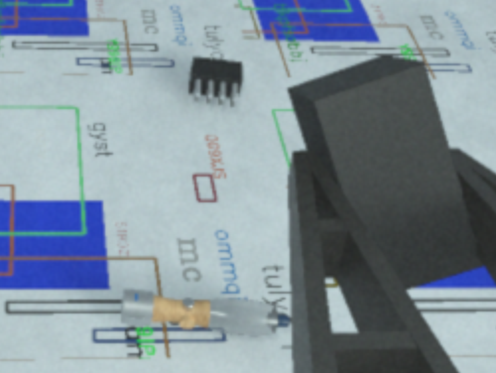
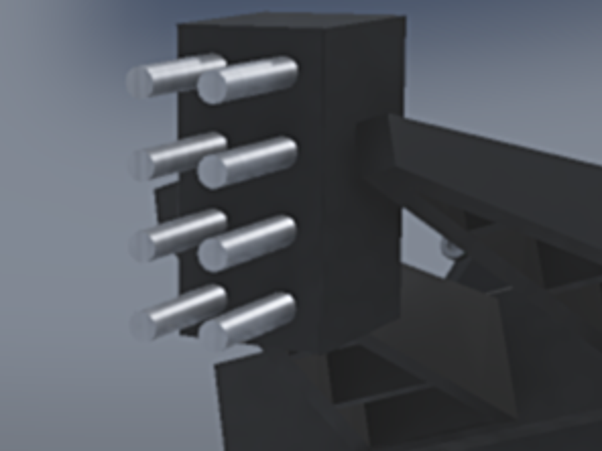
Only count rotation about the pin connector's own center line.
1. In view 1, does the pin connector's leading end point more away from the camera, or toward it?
Away
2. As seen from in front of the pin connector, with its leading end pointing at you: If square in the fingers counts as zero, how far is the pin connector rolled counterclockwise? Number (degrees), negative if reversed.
-20
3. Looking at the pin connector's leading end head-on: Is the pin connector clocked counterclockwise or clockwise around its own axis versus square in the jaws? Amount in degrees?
20 degrees clockwise
